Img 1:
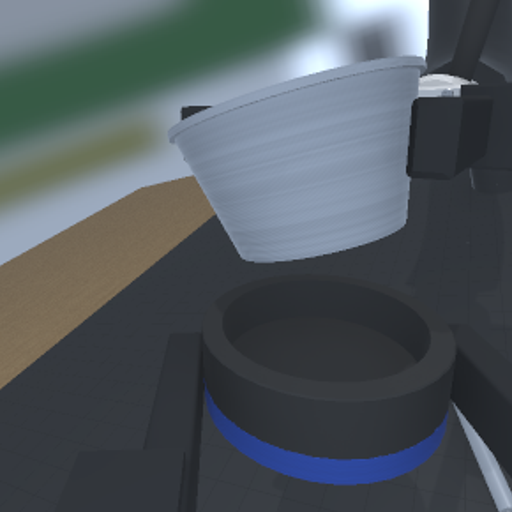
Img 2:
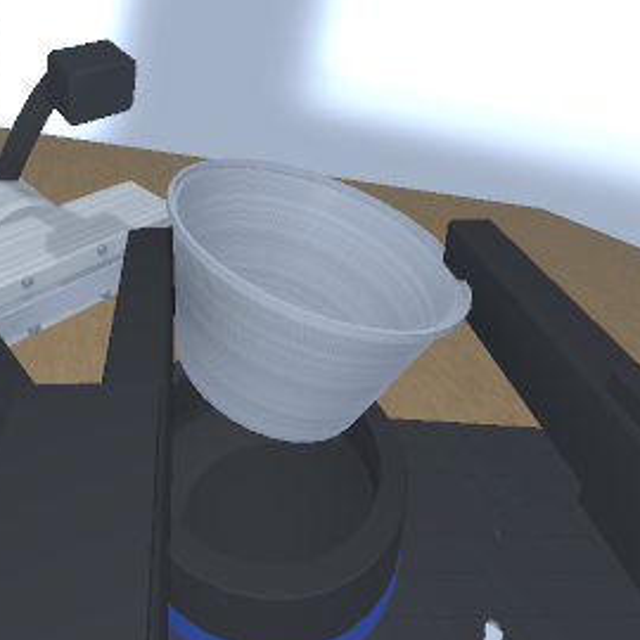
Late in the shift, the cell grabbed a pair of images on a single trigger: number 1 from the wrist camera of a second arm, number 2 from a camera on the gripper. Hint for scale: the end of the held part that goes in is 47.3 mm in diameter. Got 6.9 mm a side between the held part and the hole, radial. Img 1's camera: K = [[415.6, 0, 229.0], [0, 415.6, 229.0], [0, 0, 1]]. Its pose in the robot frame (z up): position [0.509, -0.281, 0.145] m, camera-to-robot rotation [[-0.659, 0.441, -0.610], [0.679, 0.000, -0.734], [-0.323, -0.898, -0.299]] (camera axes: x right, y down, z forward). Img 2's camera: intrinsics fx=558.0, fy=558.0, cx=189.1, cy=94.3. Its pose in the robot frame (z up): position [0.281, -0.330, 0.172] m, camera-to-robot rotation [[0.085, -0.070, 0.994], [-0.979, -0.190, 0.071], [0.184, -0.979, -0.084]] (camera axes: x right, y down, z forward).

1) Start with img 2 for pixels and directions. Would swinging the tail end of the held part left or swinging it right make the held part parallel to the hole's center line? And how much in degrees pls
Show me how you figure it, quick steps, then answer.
Leading end at (267, 358)
30 mm back along its center line: (302, 257)
If it were straight, that would be at (269, 255)
The difference has a component of 33.6 px right
At about 4.27 px/mm, that's 33.6 / 4.27 = 7.9 mm
Its tail end leans asin(7.9 / 30) = 15° that way, so its leading end points left
Answer: Left, 15°

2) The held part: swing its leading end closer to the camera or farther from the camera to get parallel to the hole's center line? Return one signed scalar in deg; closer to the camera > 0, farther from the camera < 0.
-3
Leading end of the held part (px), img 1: (319, 236)
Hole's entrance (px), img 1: (321, 319)
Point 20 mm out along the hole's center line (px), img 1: (323, 258)
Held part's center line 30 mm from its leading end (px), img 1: (296, 134)
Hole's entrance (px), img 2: (260, 438)
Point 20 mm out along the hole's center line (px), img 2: (261, 378)
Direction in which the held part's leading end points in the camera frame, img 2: [-0.24, 0.93, 0.28]
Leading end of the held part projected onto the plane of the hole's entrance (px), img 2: (265, 438)
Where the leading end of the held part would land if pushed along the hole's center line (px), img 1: (317, 318)
